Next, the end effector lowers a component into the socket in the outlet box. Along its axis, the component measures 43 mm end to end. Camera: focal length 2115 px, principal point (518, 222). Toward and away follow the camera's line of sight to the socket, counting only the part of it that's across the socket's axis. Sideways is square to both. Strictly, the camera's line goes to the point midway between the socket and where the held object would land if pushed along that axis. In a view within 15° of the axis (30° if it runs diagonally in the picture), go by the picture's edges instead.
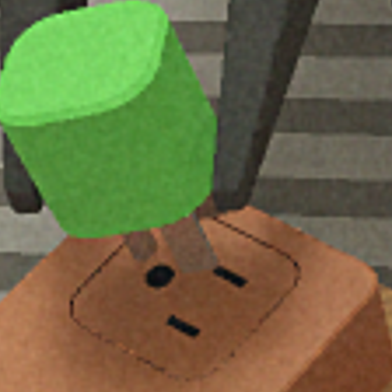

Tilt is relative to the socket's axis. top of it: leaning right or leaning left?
left
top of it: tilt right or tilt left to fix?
right
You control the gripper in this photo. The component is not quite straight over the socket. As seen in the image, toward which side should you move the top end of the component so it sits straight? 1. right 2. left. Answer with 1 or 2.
1
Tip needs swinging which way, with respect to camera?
Away from the camera.
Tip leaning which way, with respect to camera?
Toward the camera.
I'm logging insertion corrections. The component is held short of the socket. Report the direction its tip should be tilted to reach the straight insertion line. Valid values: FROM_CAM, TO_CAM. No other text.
FROM_CAM
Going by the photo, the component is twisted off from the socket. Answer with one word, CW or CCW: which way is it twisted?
CCW
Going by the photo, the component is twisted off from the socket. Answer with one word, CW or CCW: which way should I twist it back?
CW
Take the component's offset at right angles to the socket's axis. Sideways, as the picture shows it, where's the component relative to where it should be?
Too far right
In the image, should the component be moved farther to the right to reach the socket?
No
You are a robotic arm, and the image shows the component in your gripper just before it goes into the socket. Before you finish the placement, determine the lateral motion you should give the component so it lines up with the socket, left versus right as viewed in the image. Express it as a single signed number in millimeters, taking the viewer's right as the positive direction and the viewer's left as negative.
-1 mm
